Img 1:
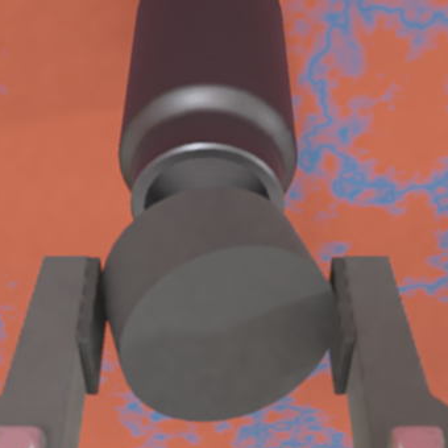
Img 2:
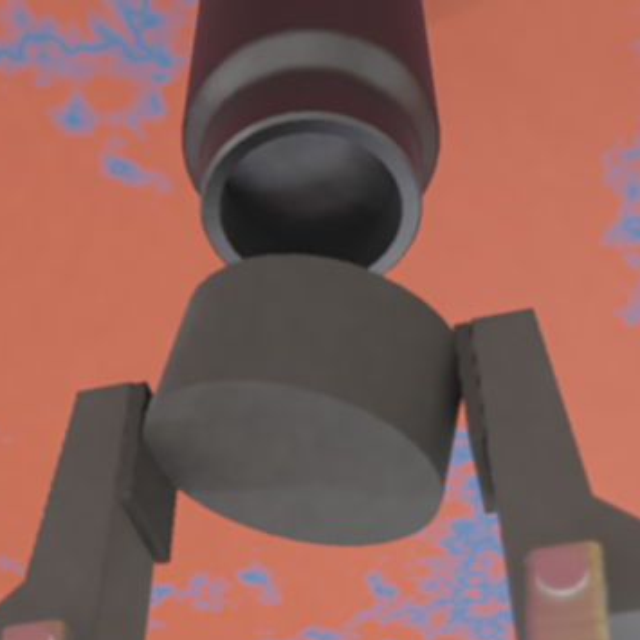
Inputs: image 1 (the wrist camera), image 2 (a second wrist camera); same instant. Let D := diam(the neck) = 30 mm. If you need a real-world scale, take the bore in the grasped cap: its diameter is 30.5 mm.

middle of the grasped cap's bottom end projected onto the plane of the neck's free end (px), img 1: x=203, y=192
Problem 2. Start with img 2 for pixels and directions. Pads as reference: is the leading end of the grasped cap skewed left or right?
right
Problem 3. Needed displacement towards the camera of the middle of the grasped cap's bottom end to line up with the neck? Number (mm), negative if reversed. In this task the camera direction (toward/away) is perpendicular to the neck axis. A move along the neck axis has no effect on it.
3.9
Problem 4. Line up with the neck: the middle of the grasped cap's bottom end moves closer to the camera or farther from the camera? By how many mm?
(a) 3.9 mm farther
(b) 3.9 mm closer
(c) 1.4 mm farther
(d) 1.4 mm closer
b
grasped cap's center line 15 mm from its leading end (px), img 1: x=226, y=330
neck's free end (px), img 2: x=310, y=213
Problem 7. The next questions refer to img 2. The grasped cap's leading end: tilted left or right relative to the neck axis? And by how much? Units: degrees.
right, 13.2 degrees
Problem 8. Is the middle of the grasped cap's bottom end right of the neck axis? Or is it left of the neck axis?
right
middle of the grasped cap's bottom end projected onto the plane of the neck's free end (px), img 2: x=322, y=237
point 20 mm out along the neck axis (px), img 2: x=311, y=312
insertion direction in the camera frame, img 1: [0.00, -0.73, 0.68]
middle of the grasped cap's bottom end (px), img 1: x=202, y=276
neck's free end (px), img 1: x=207, y=209
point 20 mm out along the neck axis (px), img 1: x=206, y=282
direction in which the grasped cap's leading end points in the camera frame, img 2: [0.23, -0.83, 0.51]
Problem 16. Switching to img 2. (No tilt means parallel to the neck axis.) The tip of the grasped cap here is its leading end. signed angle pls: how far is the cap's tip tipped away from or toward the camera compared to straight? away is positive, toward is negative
-11.2°
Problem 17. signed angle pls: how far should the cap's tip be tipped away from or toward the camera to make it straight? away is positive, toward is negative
+11.2°
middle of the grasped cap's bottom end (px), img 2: x=324, y=350
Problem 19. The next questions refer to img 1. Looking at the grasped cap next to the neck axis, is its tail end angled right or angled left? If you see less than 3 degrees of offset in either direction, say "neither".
right
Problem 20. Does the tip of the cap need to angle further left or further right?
Further right
